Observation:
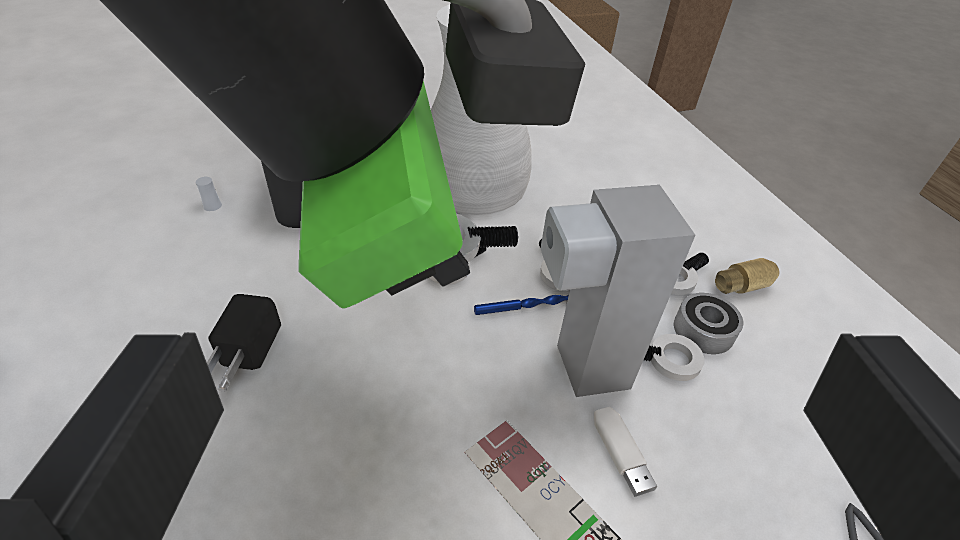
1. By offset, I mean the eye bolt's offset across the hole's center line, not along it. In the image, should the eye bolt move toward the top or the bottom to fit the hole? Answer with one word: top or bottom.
bottom
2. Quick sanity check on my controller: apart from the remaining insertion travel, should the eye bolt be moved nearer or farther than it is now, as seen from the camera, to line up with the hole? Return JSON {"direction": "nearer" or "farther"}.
{"direction": "nearer"}
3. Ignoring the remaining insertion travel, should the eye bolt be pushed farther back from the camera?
No.
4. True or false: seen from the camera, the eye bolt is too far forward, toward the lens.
False
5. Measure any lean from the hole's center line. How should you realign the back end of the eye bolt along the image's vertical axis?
Tilt it down
